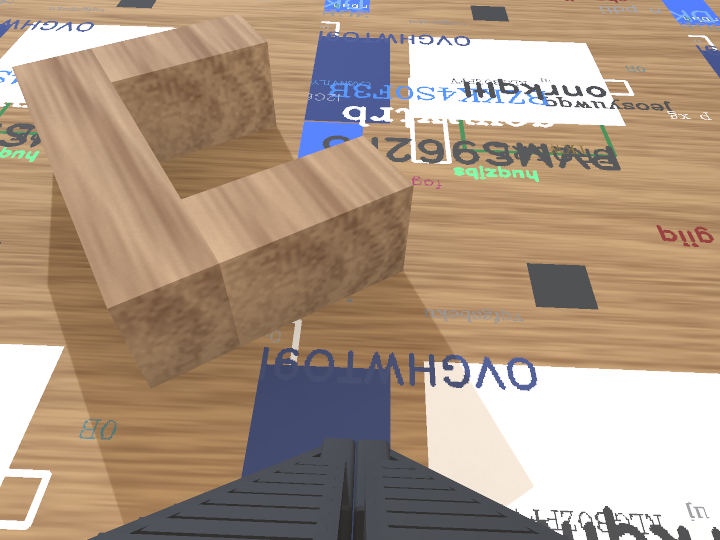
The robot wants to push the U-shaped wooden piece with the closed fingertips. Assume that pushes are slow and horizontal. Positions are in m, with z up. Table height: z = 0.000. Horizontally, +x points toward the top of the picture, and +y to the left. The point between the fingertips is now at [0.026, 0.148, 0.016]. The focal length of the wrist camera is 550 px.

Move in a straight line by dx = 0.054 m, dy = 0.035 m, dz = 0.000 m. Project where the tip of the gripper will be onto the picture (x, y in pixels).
[222, 258]

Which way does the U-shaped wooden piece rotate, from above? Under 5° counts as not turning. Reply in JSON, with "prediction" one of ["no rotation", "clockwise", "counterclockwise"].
{"prediction": "no rotation"}
